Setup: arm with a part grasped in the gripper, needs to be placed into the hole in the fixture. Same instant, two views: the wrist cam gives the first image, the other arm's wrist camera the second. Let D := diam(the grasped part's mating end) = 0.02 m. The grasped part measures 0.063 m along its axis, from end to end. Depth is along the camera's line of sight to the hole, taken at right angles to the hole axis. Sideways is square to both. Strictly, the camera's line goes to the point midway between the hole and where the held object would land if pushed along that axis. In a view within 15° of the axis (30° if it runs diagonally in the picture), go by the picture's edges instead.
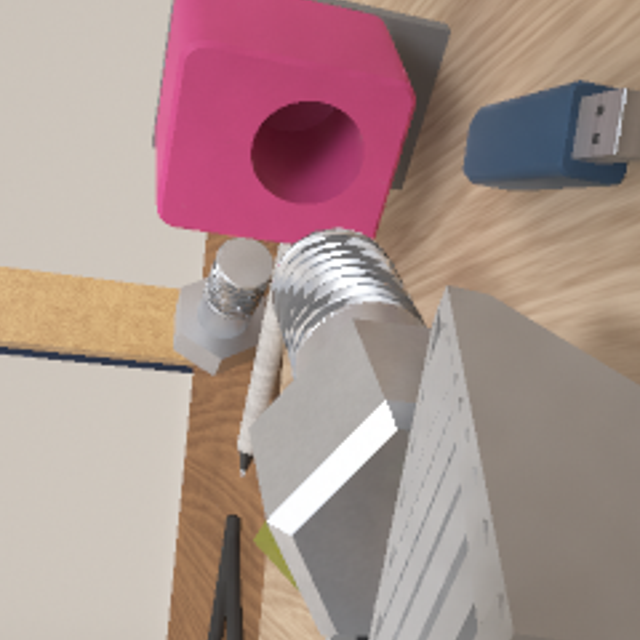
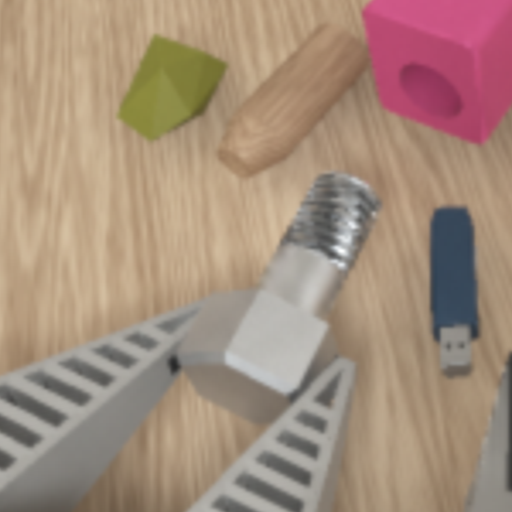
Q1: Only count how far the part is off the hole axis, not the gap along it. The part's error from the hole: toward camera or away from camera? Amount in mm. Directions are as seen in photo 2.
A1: Toward camera, 0.8 mm.

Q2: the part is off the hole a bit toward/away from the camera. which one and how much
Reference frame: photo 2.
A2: toward, 0.8 mm

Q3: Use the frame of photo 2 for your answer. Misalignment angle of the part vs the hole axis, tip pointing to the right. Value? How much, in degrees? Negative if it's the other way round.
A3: -8
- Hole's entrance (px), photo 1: (308, 154)
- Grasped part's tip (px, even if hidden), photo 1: (333, 284)
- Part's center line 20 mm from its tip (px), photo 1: (357, 346)
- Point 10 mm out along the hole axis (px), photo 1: (314, 181)
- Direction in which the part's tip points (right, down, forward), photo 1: [-0.25, -0.52, 0.82]
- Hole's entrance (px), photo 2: (430, 91)
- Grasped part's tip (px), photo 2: (349, 193)
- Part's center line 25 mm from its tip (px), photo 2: (309, 267)
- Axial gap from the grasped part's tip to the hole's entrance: 42.9 mm
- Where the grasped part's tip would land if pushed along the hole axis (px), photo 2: (430, 89)
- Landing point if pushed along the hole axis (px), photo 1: (303, 153)
